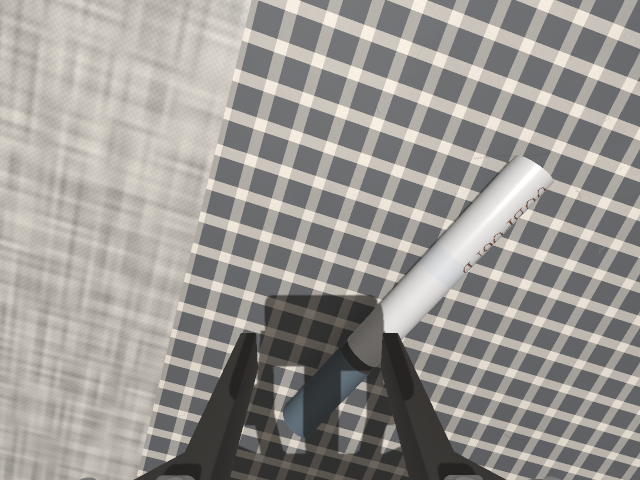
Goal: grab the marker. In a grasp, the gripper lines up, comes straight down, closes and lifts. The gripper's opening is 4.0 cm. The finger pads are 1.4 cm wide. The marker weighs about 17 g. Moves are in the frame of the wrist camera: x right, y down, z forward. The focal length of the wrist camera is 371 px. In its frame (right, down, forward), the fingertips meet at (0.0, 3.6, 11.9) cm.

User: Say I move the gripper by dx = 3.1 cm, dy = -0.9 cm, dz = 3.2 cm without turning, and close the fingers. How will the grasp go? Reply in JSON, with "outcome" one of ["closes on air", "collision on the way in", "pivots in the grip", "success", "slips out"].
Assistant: {"outcome": "success"}
